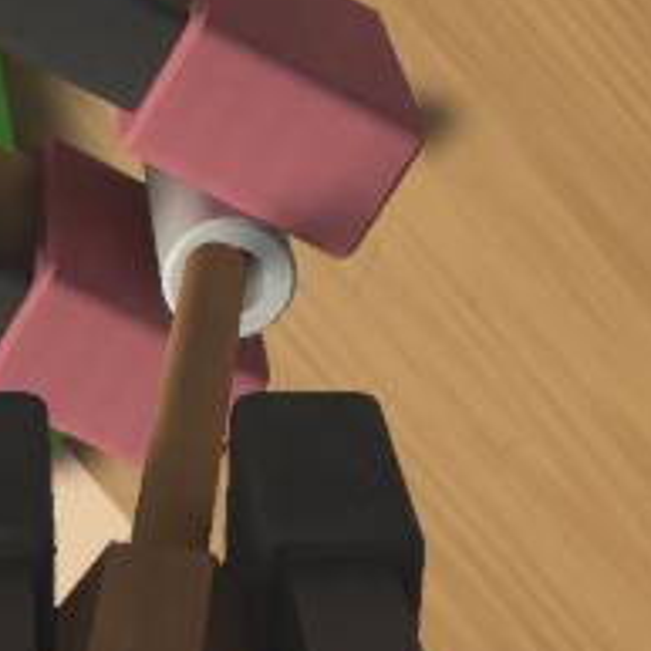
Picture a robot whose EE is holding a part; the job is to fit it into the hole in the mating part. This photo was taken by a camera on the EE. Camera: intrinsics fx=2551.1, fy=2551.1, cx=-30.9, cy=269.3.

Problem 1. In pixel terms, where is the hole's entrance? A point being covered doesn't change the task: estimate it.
(230, 281)

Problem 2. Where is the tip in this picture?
(215, 269)

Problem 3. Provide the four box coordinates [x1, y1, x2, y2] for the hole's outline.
[193, 247, 268, 315]

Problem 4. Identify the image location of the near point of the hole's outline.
(223, 248)

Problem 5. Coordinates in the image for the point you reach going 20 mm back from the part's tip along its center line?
(191, 411)

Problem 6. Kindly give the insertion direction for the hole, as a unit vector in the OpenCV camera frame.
[0.00, -0.41, 0.91]

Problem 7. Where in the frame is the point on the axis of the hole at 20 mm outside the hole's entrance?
(263, 427)

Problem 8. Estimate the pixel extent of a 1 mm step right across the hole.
15.7

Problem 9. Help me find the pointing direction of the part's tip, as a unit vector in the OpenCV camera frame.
[0.15, -0.39, 0.91]

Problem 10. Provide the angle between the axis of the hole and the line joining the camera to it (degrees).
25

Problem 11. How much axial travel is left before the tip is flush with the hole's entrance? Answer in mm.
2 mm

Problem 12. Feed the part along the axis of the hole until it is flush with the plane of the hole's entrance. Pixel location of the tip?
(212, 254)

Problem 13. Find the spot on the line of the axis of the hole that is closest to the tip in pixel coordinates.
(234, 296)

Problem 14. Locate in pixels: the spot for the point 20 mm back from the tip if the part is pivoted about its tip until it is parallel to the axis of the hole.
(247, 417)

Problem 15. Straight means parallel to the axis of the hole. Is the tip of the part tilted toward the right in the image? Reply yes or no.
yes

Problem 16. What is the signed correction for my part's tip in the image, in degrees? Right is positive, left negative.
-8°

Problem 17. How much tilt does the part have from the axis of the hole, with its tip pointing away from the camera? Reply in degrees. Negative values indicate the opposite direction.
3

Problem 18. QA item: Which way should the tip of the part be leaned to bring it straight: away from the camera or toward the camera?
The tip should be leaned 3° toward the camera.

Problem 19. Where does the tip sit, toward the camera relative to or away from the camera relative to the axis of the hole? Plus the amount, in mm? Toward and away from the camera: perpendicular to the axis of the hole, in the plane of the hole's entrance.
2 mm toward
